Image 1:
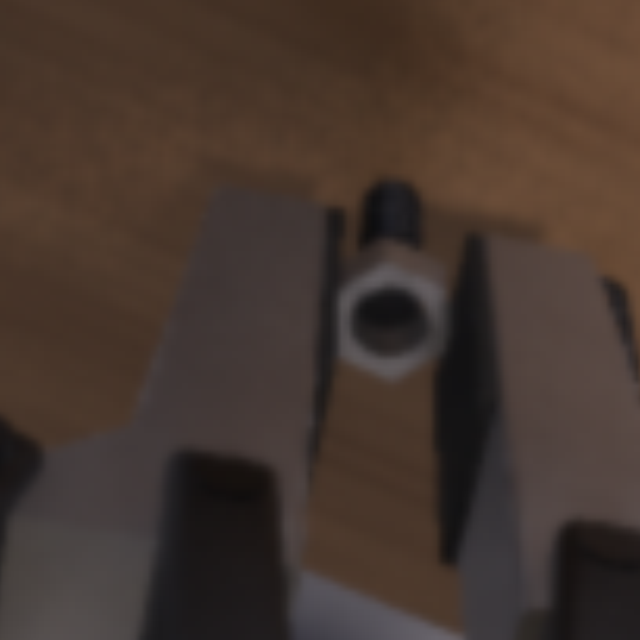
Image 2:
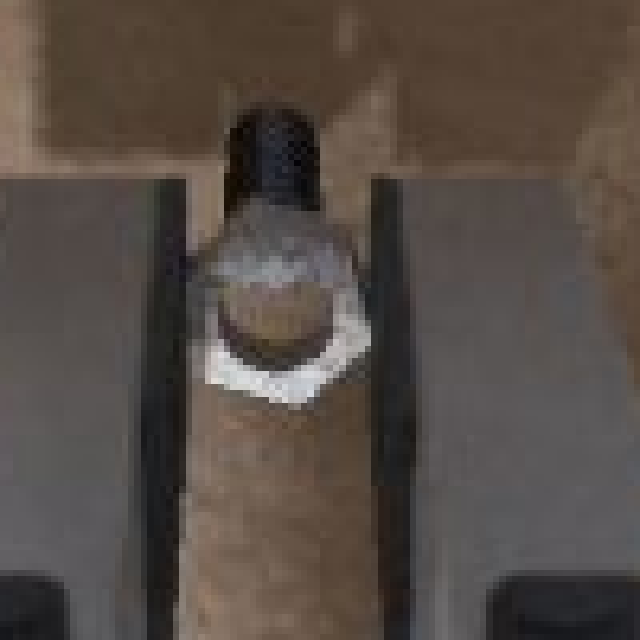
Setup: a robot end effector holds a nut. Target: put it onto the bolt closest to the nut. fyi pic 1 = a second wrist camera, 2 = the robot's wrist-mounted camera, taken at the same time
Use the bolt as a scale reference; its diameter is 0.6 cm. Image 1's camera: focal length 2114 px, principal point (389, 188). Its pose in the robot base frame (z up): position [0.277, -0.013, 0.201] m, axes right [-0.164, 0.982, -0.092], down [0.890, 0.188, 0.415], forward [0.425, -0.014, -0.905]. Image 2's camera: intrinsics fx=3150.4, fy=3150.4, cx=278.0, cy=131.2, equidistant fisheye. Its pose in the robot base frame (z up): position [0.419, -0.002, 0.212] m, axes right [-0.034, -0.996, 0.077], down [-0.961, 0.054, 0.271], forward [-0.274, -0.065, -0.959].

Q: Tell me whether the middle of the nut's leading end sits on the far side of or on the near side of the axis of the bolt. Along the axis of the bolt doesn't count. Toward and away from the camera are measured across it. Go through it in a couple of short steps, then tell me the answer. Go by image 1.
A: Image 1: leading end at (388, 293), bolt at (387, 316)
Image 2: leading end at (279, 286), bolt at (272, 241)
Let g be the gap along the axis, d the offset away from image 1's camera, and s the offset to the right in image 1
s ≈ 0.0 mm
In image 1 it looks -2.0 mm out along the axis: 0.5 g + 0.86 d = -2.0
In image 2 it looks 2.5 mm out along the axis: 0.28 g - 0.94 d + 0.16 s = 2.5
Solving: g = 0.4 mm, d = -2.5 mm
Answer: Near side

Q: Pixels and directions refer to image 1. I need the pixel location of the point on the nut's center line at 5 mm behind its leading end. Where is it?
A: (389, 321)

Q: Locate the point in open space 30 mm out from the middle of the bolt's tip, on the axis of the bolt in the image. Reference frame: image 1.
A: (378, 524)

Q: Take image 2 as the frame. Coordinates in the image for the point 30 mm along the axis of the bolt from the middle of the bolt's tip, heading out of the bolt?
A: (271, 419)

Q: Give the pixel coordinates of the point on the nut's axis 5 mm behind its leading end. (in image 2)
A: (275, 316)

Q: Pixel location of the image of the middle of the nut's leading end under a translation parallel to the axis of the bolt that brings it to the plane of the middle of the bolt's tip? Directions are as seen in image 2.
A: (279, 283)

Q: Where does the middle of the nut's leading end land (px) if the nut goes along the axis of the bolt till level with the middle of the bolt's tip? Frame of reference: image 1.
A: (388, 291)

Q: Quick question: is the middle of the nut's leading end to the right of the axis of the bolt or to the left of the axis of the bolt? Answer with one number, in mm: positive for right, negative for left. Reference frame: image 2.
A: 0.4
